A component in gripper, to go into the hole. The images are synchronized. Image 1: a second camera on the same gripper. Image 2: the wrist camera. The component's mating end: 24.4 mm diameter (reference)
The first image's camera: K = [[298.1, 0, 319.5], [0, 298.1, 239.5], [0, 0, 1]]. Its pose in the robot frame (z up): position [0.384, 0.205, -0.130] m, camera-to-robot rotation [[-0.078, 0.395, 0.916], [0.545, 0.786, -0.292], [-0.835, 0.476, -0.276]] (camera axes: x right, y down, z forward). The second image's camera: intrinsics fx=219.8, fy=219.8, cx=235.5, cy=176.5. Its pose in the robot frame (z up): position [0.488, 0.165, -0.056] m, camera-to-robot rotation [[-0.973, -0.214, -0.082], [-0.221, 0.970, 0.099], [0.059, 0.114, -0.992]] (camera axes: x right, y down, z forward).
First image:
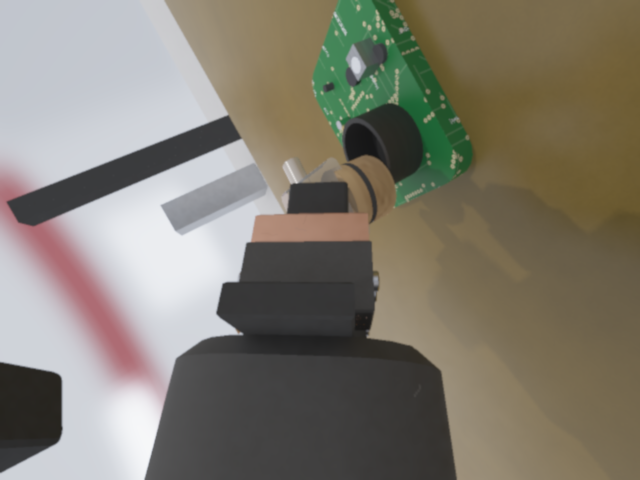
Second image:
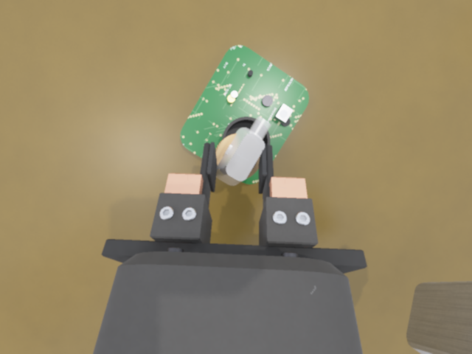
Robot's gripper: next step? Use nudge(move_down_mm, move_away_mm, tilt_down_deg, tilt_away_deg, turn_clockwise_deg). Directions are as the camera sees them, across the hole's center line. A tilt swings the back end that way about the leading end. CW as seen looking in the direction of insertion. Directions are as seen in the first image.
nudge(-11.6, -0.1, 3, 4, 0)
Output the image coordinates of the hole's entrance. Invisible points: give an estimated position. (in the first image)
(364, 157)
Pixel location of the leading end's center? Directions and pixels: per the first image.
(375, 185)
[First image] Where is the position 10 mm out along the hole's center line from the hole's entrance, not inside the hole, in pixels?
(343, 167)
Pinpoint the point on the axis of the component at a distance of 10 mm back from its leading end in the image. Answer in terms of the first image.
(354, 195)
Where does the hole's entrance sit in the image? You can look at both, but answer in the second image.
(246, 141)
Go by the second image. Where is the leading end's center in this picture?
(234, 156)
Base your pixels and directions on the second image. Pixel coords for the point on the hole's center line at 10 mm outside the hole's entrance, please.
(248, 140)
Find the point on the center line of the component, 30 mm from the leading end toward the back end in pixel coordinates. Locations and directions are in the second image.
(243, 157)
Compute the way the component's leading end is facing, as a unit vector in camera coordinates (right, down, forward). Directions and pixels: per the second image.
[-0.14, -0.10, 0.98]
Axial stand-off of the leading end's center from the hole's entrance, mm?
1 mm
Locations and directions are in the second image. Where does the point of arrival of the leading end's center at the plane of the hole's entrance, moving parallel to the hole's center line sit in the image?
(234, 156)
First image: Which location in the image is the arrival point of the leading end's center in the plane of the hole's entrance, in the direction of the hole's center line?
(377, 184)
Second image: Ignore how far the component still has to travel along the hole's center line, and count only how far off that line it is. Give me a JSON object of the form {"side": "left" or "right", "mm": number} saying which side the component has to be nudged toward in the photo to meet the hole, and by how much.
{"side": "right", "mm": 7}
